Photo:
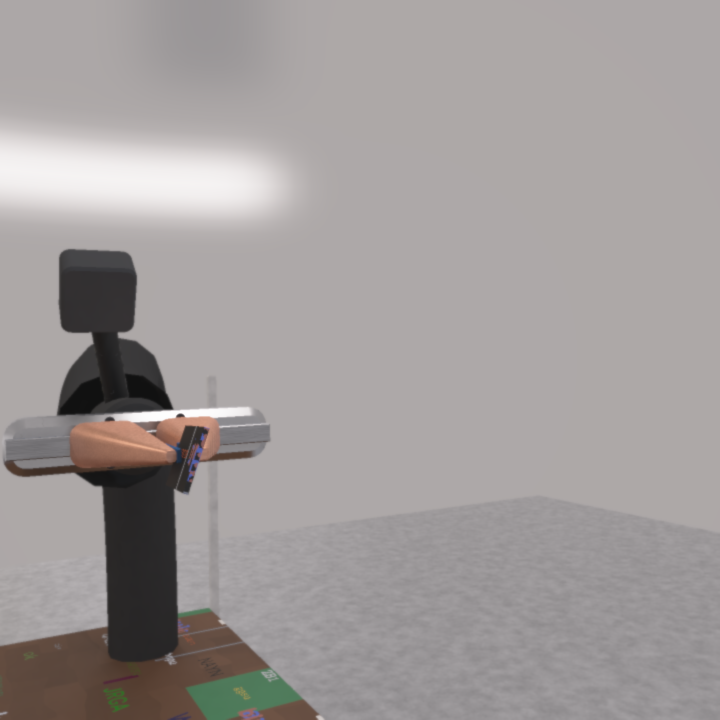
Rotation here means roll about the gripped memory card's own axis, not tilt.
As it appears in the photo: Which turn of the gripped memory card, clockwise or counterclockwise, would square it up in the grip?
Counterclockwise
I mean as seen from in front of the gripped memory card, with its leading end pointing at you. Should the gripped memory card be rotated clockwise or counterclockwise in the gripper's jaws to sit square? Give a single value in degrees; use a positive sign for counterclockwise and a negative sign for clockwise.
20
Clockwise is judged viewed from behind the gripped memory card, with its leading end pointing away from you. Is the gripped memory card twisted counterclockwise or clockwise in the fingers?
Counterclockwise
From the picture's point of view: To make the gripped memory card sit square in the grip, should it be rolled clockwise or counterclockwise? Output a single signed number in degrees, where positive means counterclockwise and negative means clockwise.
20
